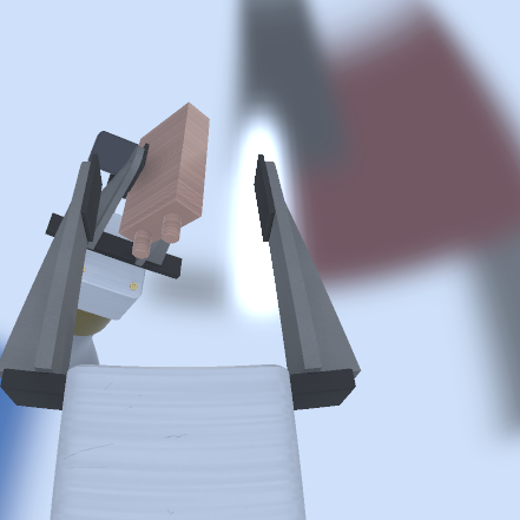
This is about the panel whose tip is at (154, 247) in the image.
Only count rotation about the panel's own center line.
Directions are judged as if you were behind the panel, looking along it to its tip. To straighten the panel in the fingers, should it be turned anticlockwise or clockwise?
clockwise
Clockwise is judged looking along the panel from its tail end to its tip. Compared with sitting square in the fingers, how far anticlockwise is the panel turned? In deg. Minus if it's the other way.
19
